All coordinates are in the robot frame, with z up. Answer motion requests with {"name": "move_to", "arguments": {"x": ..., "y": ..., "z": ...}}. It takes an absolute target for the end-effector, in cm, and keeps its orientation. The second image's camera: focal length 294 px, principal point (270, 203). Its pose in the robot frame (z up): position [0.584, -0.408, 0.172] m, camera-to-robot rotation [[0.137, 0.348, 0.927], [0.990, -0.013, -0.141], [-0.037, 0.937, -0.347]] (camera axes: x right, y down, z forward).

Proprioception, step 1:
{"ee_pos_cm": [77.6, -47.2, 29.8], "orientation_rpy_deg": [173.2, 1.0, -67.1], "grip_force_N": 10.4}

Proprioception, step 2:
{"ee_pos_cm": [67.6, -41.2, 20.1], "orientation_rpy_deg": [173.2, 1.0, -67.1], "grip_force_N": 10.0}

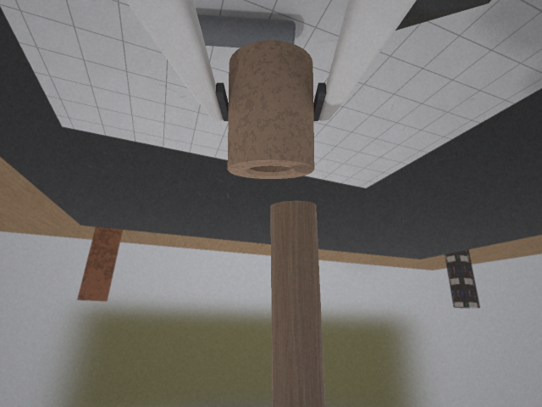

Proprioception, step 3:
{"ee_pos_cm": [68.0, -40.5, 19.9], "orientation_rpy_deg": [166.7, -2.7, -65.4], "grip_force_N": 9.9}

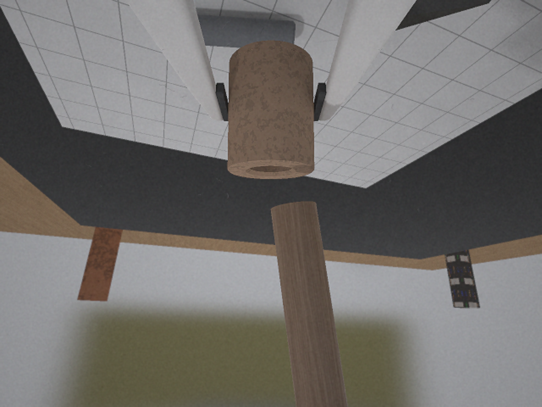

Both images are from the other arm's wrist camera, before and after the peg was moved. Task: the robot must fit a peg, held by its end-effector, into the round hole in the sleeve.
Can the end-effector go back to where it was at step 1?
{"name": "move_to", "arguments": {"x": 77.6, "y": -47.2, "z": 29.8}}
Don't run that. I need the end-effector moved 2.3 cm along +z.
{"name": "move_to", "arguments": {"x": 68.0, "y": -40.5, "z": 22.2}}
